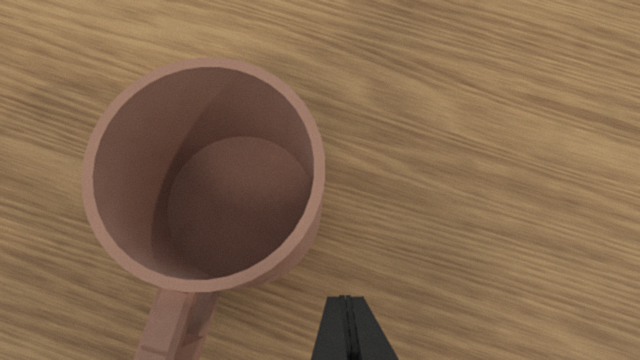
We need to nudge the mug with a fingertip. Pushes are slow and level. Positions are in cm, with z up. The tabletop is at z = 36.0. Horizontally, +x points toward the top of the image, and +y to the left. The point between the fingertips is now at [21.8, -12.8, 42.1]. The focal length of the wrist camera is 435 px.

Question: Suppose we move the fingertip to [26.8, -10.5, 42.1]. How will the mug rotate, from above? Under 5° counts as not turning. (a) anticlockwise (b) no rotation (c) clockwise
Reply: a
